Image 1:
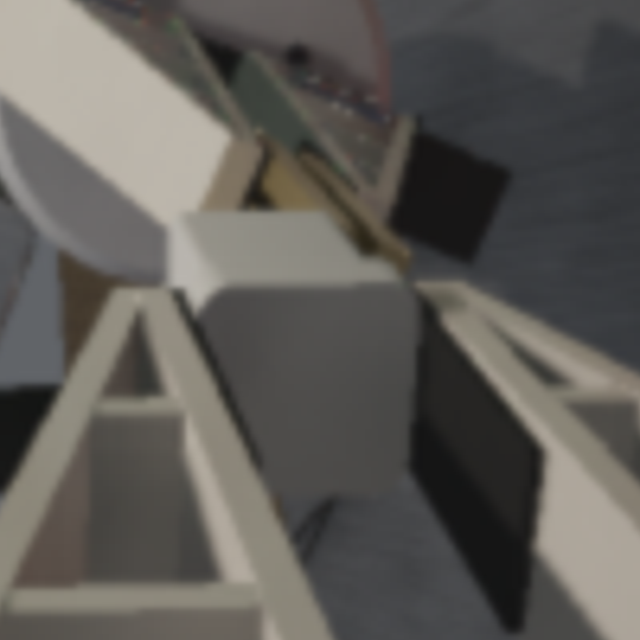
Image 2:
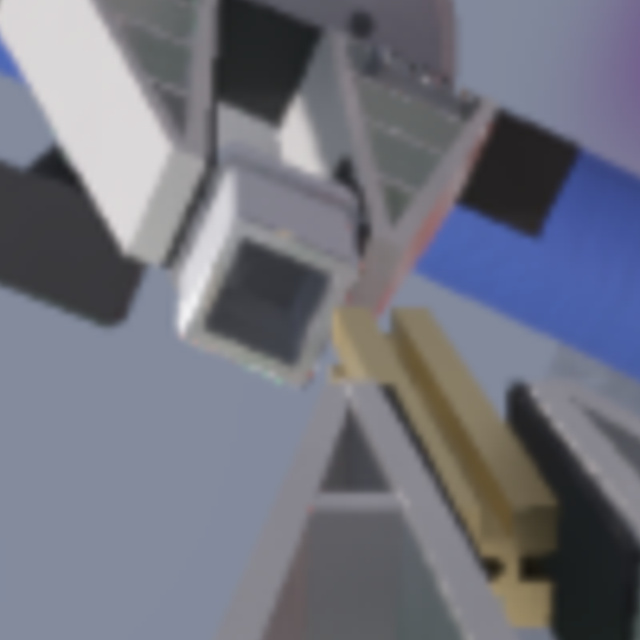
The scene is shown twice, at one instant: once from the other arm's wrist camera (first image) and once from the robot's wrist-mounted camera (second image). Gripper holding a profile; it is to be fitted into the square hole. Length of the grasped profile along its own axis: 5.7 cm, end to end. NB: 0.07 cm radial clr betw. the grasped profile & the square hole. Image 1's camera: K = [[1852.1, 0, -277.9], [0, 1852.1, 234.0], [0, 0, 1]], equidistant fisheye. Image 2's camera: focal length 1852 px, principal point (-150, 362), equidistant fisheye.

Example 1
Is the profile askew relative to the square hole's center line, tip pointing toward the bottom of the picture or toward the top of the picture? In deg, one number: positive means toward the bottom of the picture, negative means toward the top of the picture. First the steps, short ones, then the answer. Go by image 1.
Tip at (349, 282)
50 mm back along its center line: (279, 190)
If it were straight, that would be at (259, 161)
The difference has a component of 27.7 px toward the bottom of the picture
At about 7.75 px/mm, that's 27.7 / 7.75 = 3.6 mm
Its tail end leans asin(3.6 / 50) = 4° that way, so its tip points toward the top of the picture
Answer: -4
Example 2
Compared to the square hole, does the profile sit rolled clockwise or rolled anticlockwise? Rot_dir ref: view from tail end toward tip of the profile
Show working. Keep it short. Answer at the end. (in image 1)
Across its tip, its midline runs from (328, 327) to (370, 236)
Matched to the square hole, that would run from (347, 330) to (351, 233)
So it's rolled about 23° anticlockwise
Answer: Anticlockwise
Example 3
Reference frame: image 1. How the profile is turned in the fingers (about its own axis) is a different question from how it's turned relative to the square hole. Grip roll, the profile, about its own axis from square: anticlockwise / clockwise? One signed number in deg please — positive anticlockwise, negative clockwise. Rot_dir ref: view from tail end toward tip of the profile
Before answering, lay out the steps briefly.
Across its tip, its midline runs from (328, 327) to (370, 236)
Square in the fingers, that would run from (328, 327) to (370, 236)
So it's rolled about 0°
Answer: 0
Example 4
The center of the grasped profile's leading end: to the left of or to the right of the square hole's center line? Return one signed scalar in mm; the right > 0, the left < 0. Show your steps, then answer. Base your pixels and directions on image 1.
Tip at (349, 282), square hole at (248, 289)
Gap along the axis ≈ 6.6 mm
Pushed straight in, it lands at (364, 303)
Its miss has a component of 117.5 px to the right
Scale that way ≈ 10.03 px/mm
Offset = 117.5 / 10.03 = 11.7 mm
Answer: 11.7
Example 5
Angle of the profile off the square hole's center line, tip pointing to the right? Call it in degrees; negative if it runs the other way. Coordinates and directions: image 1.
-3
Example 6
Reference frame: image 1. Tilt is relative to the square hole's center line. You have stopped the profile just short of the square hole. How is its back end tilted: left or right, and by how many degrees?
Right, 3°
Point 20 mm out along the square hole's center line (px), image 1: (215, 231)
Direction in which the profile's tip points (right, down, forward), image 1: [-0.15, 0.21, -0.97]
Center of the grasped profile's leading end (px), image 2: (377, 352)
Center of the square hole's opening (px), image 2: (269, 303)
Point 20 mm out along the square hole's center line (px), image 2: (274, 366)
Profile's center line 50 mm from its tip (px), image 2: (473, 534)
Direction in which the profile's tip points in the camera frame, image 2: [0.11, -0.29, 0.95]
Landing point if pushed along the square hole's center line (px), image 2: (372, 331)
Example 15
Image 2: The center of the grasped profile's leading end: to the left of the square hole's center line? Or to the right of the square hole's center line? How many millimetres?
Right, 10.6 mm
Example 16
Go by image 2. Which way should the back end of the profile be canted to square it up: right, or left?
It should be canted left.
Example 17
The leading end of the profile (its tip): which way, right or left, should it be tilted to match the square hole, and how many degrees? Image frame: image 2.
Right, 5°
